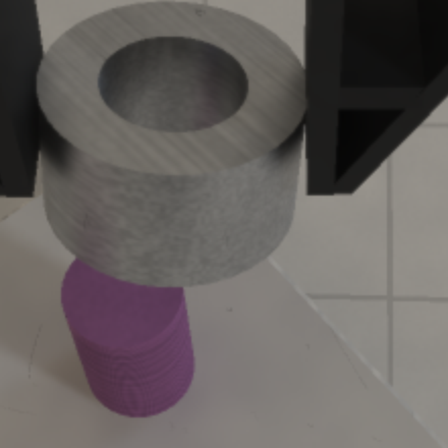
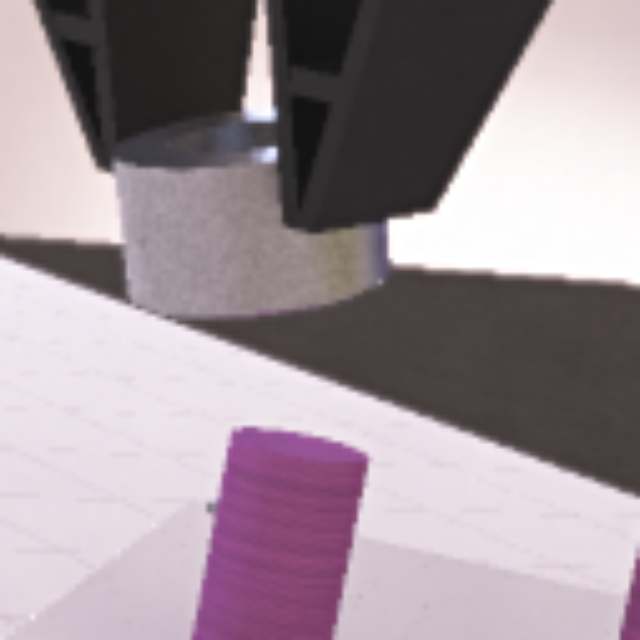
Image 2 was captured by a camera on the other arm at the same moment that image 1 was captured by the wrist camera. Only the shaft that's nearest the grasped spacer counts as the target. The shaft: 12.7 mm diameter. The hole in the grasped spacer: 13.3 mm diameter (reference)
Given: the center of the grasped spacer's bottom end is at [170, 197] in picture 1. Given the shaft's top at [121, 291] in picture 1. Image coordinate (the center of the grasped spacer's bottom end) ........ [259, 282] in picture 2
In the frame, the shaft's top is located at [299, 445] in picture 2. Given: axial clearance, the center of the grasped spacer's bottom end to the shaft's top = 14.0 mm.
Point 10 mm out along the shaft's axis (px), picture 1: [111, 246]
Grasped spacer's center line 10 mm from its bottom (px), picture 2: [247, 178]
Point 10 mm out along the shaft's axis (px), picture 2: [320, 340]
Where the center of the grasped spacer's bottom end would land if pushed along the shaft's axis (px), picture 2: [231, 427]
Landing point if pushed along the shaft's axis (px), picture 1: [180, 262]
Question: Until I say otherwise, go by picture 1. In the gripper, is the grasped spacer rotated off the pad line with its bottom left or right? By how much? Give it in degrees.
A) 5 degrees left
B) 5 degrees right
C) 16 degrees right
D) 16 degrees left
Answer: A
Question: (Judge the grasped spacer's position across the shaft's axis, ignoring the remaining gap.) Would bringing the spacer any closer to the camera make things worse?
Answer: No
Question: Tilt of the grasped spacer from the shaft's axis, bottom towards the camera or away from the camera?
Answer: Towards
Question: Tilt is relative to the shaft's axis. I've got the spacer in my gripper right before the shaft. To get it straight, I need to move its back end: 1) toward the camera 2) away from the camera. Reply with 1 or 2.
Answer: 1
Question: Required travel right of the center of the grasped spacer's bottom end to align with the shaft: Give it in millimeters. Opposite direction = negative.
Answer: -6.5
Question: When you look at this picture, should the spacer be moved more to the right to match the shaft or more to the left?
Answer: left
